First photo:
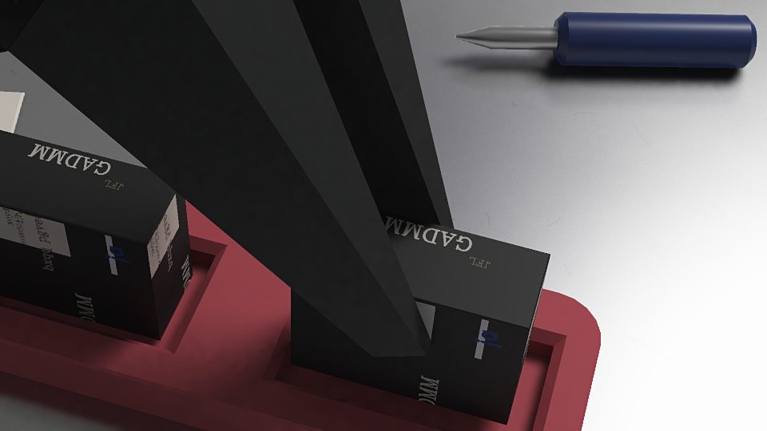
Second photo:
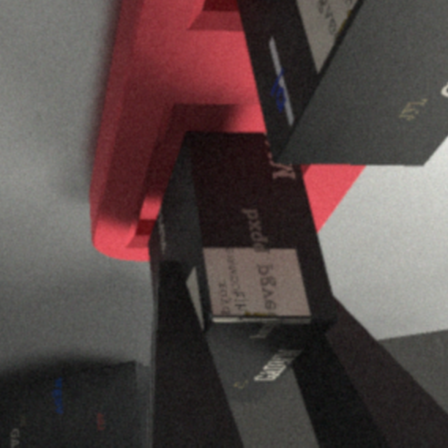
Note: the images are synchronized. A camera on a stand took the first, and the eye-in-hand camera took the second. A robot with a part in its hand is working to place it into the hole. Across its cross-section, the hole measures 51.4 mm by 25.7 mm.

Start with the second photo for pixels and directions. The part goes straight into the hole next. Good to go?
Yes. It's lined up and straight, so guide it straight in.

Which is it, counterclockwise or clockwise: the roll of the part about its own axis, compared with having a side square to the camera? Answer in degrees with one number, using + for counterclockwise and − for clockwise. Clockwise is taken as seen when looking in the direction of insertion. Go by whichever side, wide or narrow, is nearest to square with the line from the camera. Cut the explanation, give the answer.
-16

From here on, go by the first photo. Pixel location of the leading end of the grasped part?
(409, 358)

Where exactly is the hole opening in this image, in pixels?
(417, 357)

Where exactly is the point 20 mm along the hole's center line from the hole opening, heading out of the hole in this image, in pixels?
(424, 297)

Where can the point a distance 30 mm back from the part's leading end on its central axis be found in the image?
(421, 265)

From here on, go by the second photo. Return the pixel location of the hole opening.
(219, 187)

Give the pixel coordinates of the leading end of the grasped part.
(211, 193)

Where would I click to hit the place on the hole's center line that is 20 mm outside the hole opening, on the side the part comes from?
(236, 288)

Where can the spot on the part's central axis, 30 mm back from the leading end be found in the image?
(237, 355)

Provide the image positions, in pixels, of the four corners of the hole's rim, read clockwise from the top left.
(176, 110), (330, 112), (252, 246), (134, 244)

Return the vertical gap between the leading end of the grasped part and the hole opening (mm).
1.9 mm

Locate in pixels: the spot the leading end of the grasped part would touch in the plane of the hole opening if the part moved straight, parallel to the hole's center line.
(209, 184)

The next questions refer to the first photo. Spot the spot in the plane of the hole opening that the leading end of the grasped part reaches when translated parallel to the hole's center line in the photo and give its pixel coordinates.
(409, 364)

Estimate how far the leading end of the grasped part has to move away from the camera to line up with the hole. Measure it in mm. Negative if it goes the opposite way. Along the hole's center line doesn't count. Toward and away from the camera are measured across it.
1.9

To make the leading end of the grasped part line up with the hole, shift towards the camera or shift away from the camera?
Away
